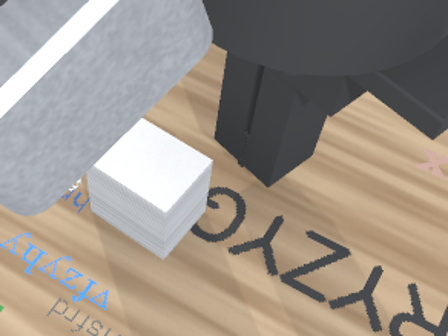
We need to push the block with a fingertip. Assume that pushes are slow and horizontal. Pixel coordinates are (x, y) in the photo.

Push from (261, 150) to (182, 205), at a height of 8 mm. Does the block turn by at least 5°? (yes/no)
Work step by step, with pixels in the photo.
In the photo, it goes mostly left.
The center of mass is at (148, 187). Projected to the push's height, it's at (148, 196).
The push's line passes below the center of mass.
Pushing left, below the center of mass, turns it clockwise.
Answer: yes
